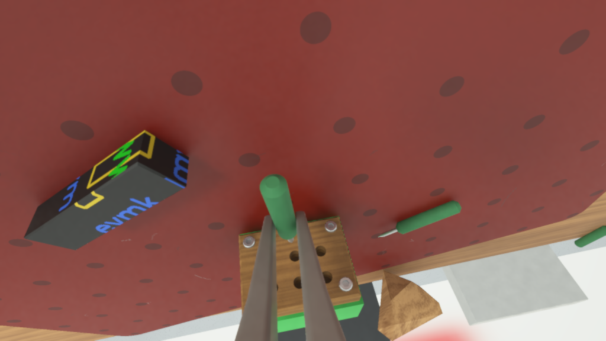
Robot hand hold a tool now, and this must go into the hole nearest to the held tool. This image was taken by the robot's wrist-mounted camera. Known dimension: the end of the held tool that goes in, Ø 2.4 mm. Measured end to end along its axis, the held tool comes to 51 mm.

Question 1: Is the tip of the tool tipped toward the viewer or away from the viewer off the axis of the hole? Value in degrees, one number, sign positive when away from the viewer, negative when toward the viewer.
4
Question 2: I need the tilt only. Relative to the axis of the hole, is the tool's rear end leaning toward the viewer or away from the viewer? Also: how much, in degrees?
toward, 4°
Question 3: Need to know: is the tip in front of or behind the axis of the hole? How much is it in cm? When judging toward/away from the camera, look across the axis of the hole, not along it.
in front, 0.06 cm
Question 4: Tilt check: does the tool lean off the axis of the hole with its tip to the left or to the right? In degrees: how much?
right, 1°
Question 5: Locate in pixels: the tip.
(291, 242)
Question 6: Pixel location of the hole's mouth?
(295, 255)
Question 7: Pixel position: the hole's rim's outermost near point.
(296, 261)
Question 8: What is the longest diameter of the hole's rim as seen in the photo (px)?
12 px
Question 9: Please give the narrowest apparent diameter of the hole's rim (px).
11 px
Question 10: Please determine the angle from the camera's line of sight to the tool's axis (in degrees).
19°
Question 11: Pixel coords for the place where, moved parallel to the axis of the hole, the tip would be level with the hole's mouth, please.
(295, 257)
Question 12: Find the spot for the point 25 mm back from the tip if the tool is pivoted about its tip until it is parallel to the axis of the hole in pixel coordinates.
(284, 214)
